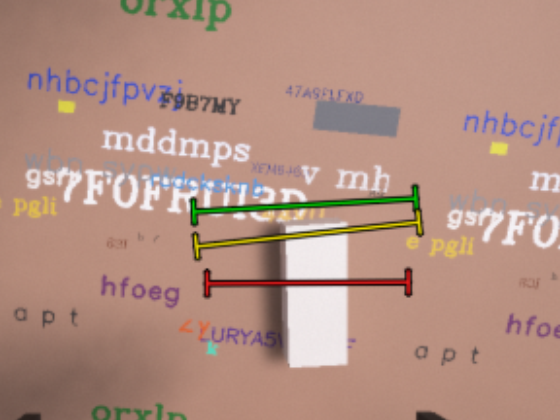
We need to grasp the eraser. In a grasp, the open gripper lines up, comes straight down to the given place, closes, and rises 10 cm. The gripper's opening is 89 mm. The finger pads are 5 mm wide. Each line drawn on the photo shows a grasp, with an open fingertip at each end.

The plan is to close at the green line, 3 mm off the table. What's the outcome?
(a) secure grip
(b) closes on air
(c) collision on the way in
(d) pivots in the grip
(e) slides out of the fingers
b
